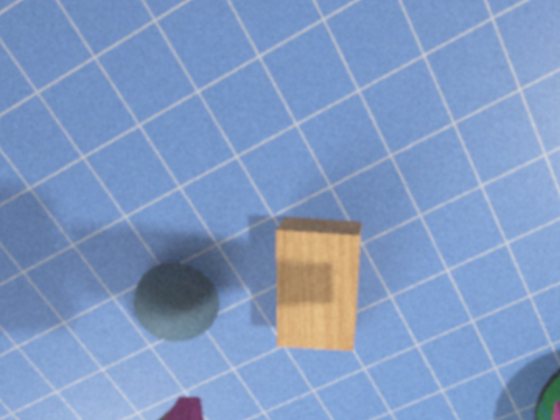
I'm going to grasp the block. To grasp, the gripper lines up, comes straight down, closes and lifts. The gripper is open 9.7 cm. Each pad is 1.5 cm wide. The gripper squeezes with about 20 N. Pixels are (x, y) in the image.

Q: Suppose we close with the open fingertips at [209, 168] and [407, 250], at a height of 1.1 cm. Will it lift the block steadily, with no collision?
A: No.
